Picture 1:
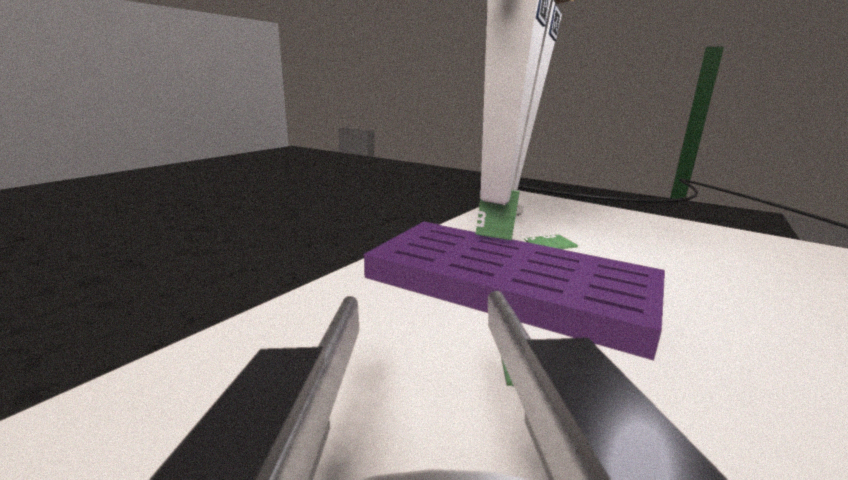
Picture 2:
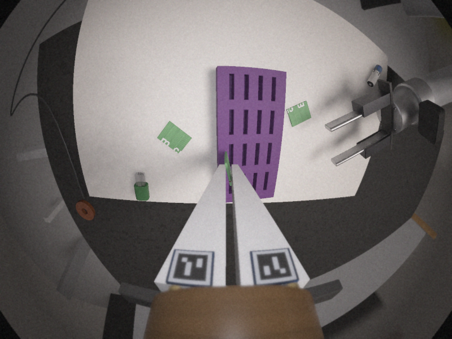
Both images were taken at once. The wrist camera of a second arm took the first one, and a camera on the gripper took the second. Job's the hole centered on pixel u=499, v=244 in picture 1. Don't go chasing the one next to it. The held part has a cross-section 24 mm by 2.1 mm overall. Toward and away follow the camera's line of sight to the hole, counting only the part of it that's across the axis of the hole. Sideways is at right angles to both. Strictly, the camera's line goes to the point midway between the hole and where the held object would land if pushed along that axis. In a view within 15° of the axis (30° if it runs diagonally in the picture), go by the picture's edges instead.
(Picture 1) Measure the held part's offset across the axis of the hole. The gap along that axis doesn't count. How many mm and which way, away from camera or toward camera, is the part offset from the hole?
5.3 mm away from the camera.
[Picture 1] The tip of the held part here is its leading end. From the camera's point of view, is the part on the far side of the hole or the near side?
The far side
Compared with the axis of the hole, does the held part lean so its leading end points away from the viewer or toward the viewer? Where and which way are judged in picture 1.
Toward
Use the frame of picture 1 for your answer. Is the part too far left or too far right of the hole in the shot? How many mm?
Left, 4.0 mm
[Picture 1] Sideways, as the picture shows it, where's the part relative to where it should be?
Too far left
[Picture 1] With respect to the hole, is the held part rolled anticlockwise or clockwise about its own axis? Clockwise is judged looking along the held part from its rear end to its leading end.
Anticlockwise
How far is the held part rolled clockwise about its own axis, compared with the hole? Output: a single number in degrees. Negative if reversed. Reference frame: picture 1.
-12
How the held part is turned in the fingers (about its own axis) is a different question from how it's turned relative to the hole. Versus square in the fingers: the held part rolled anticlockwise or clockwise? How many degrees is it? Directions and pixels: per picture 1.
Anticlockwise, 12 degrees
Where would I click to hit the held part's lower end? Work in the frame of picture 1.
(493, 237)
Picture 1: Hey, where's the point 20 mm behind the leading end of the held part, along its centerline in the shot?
(498, 207)
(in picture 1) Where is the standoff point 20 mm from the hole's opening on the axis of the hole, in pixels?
(501, 214)
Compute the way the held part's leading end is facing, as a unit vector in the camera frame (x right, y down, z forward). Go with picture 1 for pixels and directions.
[-0.11, 0.97, 0.22]
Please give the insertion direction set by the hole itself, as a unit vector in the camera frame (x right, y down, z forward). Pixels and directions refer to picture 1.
[-0.03, 0.93, 0.36]
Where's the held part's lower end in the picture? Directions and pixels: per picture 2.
(228, 161)
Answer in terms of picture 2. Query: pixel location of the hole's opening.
(231, 155)
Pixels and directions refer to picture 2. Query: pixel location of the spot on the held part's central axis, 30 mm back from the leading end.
(228, 173)
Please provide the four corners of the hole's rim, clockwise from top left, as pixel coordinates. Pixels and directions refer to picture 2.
(229, 144), (233, 144), (232, 166), (229, 166)
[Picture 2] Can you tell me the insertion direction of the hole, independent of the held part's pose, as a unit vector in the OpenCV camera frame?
[-0.16, -0.43, 0.89]
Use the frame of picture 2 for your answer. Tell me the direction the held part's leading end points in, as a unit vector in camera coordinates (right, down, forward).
[0.00, -0.43, 0.90]
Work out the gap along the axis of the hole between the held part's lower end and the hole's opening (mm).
2.7 mm
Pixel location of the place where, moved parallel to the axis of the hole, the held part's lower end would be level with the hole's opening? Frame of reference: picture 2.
(227, 160)
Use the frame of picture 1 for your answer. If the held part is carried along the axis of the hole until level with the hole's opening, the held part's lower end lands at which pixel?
(493, 241)
